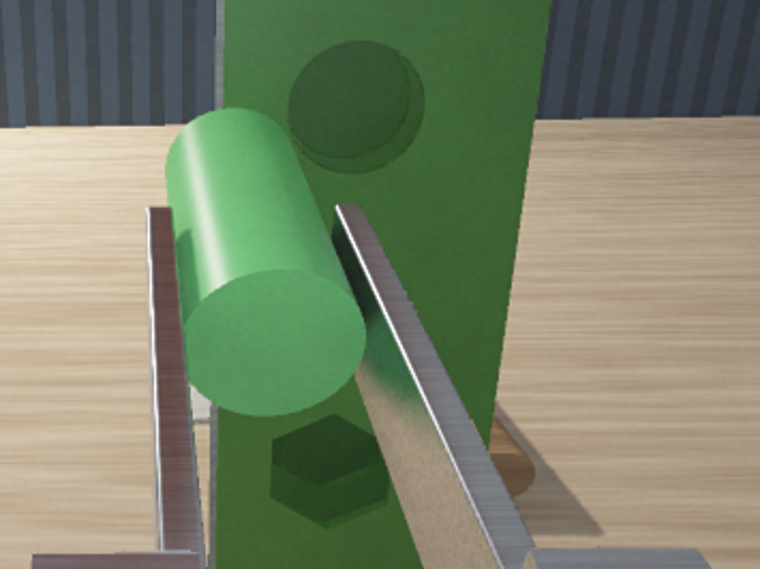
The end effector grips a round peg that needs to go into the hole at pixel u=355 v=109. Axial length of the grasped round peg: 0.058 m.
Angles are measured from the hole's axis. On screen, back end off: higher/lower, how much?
Lower, 13°
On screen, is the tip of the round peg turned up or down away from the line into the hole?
up
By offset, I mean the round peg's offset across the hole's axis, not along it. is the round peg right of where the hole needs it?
no
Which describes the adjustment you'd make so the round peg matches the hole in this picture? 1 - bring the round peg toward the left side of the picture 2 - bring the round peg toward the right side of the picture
2
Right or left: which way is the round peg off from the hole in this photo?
It's off to the left.
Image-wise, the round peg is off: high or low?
Low
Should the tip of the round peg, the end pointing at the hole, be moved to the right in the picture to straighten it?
Yes
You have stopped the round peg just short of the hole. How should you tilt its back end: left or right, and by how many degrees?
Left, 8°
